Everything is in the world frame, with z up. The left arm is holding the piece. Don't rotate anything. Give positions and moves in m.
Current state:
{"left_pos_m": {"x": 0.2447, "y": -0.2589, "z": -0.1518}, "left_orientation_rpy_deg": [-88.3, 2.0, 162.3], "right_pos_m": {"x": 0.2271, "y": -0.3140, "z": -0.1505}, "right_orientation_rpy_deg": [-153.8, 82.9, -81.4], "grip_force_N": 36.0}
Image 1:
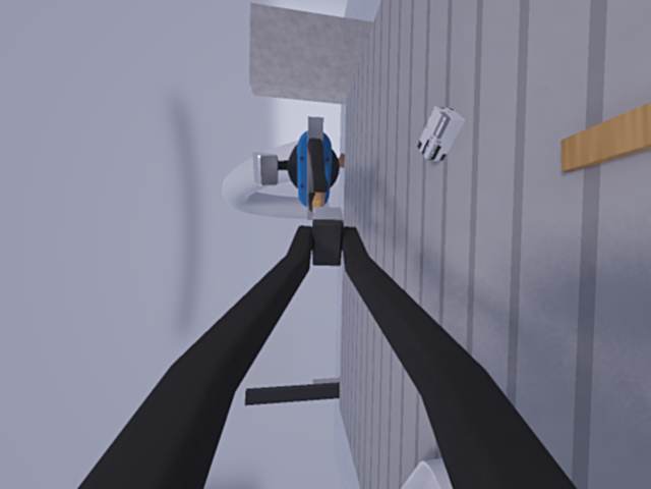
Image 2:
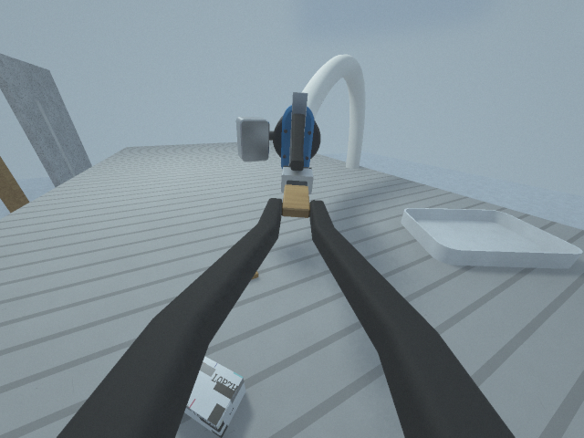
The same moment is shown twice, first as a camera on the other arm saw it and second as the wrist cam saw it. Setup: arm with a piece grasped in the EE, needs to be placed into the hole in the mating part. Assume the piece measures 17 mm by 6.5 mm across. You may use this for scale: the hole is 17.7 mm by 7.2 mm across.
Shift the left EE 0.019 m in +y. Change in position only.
{"x": 0.0000, "y": 0.0190, "z": 0.0000}
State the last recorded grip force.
36.0 N
